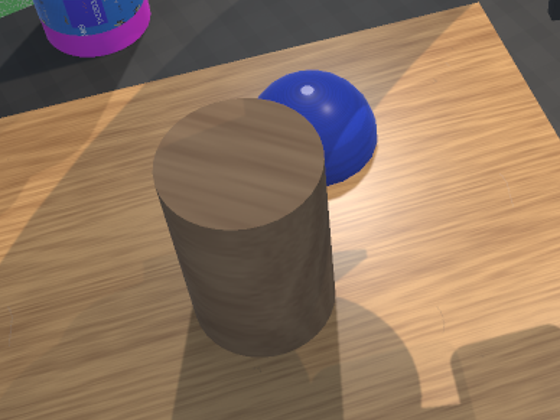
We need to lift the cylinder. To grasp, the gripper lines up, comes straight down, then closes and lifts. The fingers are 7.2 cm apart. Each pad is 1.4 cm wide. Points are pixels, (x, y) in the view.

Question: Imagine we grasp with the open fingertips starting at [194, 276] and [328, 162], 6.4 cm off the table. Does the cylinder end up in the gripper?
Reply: Yes
